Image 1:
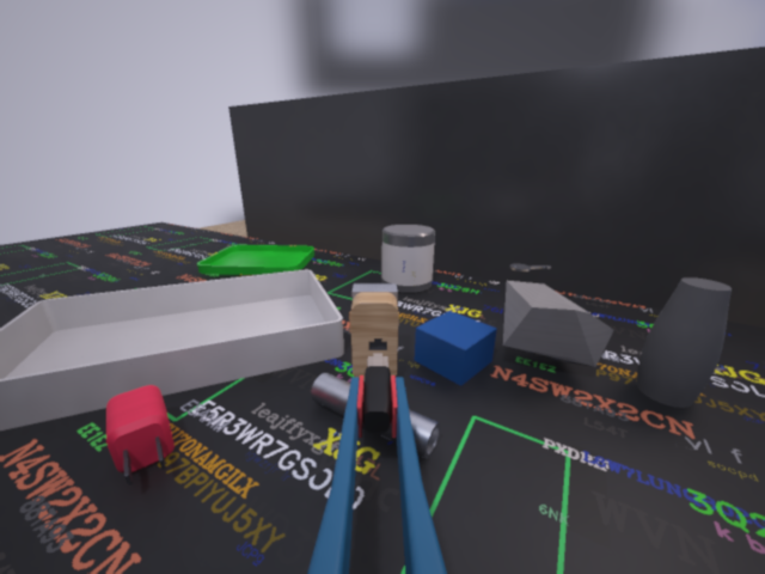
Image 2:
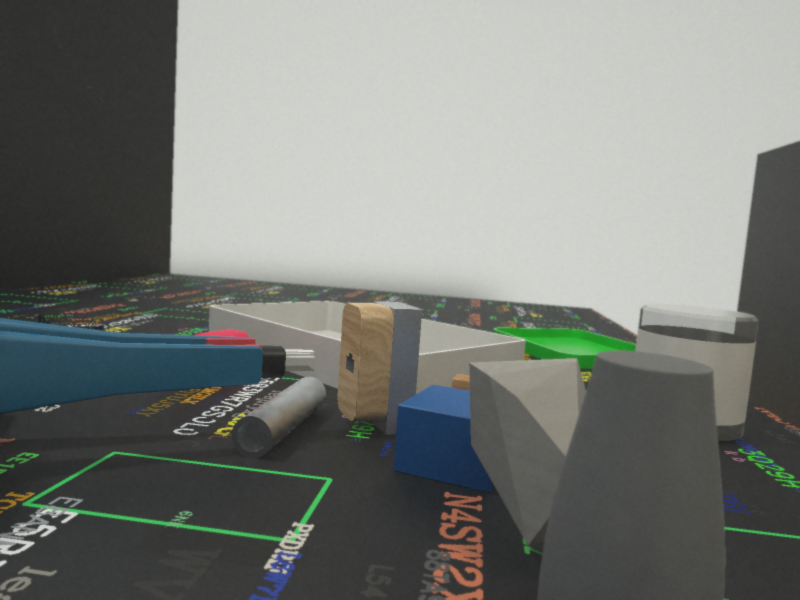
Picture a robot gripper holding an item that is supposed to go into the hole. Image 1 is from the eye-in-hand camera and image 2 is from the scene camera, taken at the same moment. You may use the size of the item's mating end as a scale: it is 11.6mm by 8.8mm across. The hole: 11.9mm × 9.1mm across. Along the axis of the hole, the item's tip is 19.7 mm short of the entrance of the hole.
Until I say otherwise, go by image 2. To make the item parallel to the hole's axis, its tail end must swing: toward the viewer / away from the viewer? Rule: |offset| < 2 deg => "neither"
neither
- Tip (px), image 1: (378, 361)
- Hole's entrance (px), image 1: (378, 345)
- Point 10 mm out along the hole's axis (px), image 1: (378, 354)
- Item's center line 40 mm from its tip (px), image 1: (377, 408)
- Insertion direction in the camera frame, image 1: [-0.01, -0.36, 0.93]
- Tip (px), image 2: (312, 361)
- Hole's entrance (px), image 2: (350, 364)
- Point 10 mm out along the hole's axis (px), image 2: (331, 364)
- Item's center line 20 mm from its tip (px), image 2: (272, 361)
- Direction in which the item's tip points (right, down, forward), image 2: [0.92, 0.04, 0.40]
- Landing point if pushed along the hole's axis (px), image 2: (350, 360)
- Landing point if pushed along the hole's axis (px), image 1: (377, 343)
